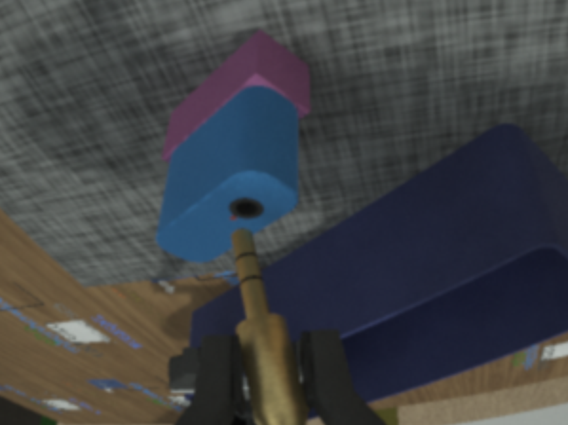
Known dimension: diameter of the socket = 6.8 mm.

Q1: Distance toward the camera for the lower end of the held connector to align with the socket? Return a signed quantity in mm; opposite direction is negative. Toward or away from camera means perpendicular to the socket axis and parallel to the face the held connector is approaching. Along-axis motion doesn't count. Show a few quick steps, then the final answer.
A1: Leading end at (241, 232), socket at (246, 208)
Gap along the axis ≈ 8.5 mm
Pushed straight in, it lands at (242, 208)
Its miss has a component of 0.7 px away from the camera
Scale that way ≈ 2.0 px/mm
Offset = 0.7 / 2.0 = 0.4 mm
Answer: +0.4
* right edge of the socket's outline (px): (257, 209)
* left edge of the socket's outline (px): (235, 207)
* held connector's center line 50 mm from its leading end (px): (277, 397)
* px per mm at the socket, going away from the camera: 2.0
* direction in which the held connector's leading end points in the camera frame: [-0.23, -0.78, 0.58]
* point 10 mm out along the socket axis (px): (244, 236)
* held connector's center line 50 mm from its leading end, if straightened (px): (231, 401)
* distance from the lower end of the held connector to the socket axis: 1.2 mm
